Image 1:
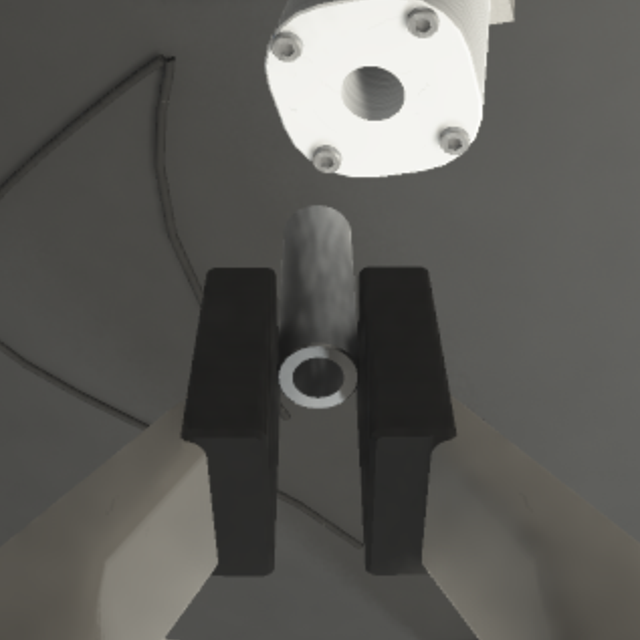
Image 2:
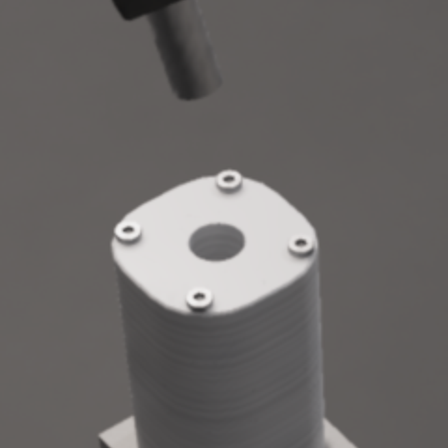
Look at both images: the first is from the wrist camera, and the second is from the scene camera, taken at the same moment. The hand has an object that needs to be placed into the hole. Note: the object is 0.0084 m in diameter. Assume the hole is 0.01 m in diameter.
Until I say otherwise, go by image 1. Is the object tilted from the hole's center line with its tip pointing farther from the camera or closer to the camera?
Farther

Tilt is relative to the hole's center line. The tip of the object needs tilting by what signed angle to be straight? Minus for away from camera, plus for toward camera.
+11.6°
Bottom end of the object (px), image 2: (197,84)
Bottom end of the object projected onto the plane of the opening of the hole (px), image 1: (359,83)

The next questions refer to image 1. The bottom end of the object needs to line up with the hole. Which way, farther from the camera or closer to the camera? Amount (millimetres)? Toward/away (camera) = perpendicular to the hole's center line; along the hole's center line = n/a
1.3 mm farther

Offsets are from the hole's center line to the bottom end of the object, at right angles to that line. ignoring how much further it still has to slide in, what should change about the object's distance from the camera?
make it farther
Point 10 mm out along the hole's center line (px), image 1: (363,129)
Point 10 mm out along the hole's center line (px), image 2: (213,199)
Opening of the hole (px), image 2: (216,242)
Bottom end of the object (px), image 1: (317,235)
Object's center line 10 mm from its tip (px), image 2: (179,33)
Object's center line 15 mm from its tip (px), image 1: (317,302)
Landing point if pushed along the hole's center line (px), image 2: (211,252)

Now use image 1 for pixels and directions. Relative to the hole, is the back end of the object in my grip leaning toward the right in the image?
Yes

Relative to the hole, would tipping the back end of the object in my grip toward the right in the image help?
No
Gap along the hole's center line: 37.0 mm
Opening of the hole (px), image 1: (372,93)

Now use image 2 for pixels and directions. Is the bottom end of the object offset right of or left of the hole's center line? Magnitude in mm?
1.1 mm left

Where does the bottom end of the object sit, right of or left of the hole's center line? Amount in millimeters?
1.1 mm left
